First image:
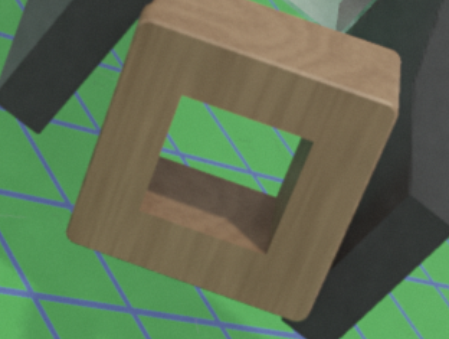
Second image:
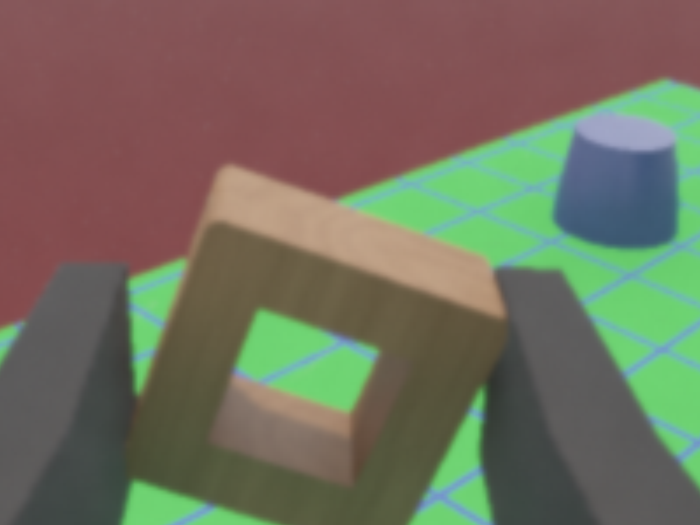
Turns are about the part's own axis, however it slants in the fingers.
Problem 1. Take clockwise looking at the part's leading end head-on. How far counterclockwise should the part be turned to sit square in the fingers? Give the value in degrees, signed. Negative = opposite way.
-20
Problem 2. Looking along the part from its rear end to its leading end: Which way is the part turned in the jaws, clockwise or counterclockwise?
Clockwise
